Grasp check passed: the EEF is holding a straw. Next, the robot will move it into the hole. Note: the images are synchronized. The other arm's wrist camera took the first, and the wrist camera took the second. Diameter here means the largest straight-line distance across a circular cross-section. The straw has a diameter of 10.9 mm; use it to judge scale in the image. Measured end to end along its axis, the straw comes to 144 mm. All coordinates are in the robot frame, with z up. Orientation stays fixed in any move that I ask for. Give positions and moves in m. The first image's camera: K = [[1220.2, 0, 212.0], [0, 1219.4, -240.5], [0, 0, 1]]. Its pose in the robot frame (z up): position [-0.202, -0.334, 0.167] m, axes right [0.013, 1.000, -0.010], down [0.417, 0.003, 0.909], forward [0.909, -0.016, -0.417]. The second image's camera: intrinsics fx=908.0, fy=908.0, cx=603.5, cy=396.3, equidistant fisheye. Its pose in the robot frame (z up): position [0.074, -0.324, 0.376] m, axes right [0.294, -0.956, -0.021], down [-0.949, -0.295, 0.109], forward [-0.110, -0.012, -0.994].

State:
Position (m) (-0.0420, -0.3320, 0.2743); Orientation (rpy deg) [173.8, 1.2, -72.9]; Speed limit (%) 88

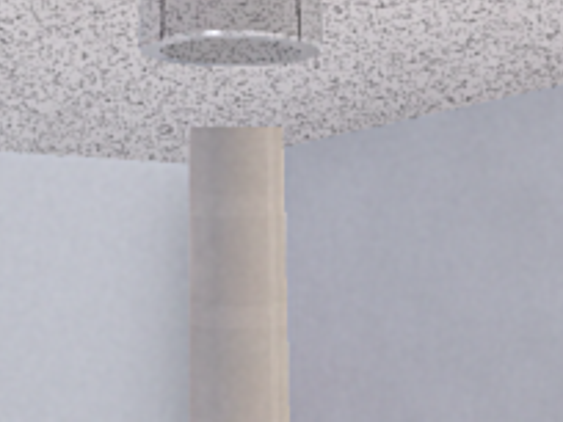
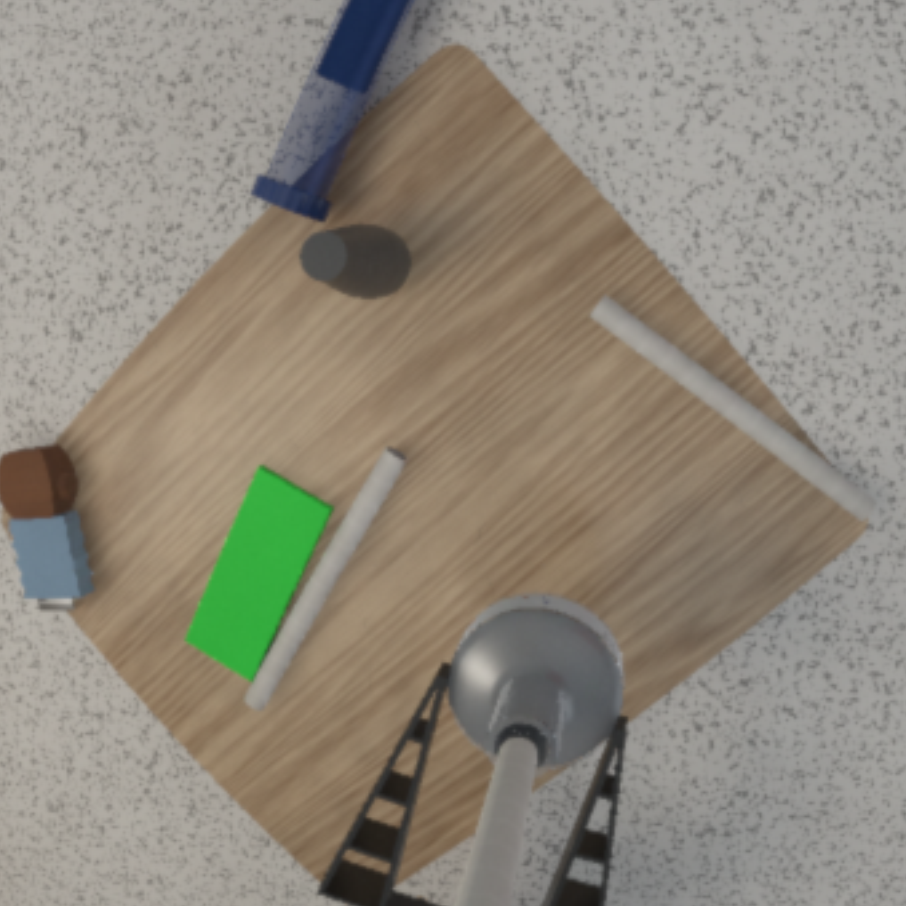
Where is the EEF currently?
(-0.0420, -0.3320, 0.2743)
